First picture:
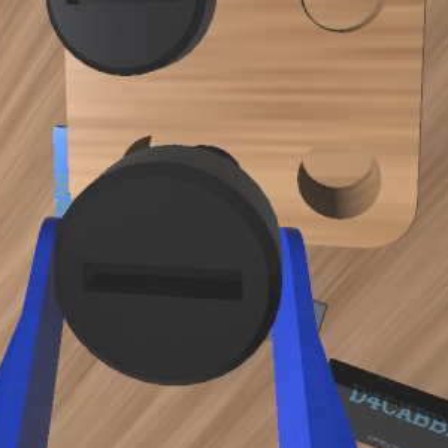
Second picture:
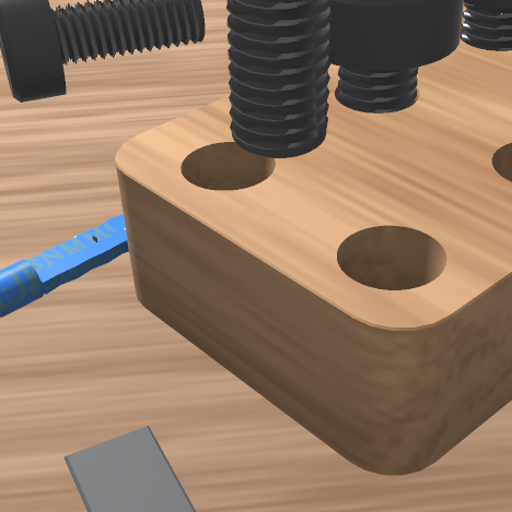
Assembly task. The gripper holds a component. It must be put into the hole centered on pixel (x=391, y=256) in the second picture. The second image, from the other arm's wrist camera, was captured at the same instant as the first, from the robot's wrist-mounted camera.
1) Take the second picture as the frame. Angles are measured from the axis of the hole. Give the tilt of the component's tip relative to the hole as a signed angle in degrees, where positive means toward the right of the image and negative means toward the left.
-2°
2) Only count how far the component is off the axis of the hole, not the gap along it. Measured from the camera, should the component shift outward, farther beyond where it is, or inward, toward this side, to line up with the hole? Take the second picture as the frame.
Inward
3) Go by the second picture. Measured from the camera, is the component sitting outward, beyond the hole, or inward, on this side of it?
Outward
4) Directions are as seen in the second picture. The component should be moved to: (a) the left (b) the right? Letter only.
b
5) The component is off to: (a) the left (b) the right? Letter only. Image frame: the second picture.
a
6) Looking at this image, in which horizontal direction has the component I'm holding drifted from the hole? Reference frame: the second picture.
To the left.
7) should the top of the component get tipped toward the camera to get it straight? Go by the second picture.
no
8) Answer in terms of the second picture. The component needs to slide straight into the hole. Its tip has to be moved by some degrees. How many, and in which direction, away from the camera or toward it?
2 degrees, toward the camera.
